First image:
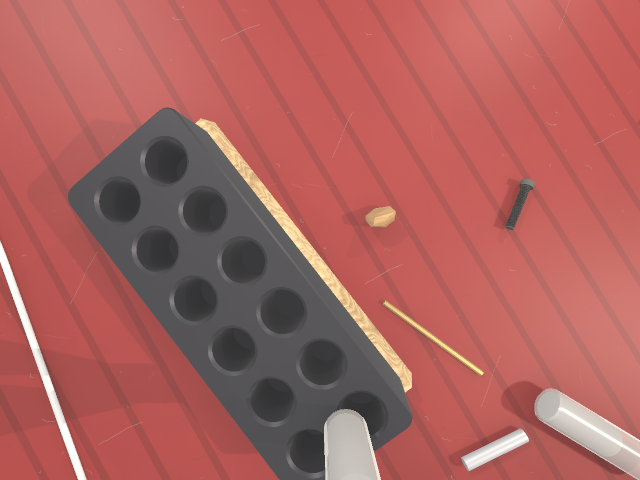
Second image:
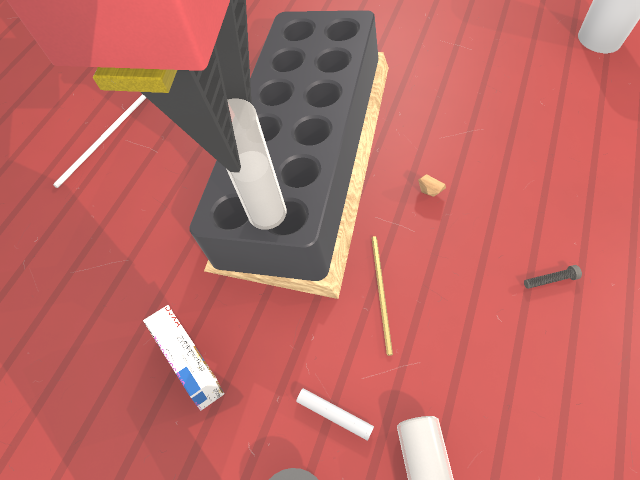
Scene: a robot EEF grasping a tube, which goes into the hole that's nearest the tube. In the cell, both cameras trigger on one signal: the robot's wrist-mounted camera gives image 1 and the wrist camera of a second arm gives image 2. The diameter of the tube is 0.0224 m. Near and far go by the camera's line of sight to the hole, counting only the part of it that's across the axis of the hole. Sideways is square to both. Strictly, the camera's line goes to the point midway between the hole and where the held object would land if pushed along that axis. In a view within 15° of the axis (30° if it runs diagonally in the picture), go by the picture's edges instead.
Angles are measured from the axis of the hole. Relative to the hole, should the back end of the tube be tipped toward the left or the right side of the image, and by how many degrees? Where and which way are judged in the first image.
Toward the left side, 6 degrees
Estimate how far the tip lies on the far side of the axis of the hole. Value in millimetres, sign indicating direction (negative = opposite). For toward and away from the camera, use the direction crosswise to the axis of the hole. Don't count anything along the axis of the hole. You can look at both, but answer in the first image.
7
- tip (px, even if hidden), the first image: (345, 429)
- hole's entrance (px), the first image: (362, 416)
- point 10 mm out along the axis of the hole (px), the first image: (362, 426)
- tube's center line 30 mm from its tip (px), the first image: (351, 469)
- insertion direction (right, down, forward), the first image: [0.09, -0.03, 1.00]
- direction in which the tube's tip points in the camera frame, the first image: [-0.01, -0.04, 1.00]
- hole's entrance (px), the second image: (285, 216)
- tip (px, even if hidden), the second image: (267, 213)
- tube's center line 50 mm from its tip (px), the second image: (247, 161)
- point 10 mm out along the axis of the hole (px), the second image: (281, 205)
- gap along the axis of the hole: 1 mm
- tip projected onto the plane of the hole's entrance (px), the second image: (268, 214)
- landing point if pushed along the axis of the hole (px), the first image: (345, 428)
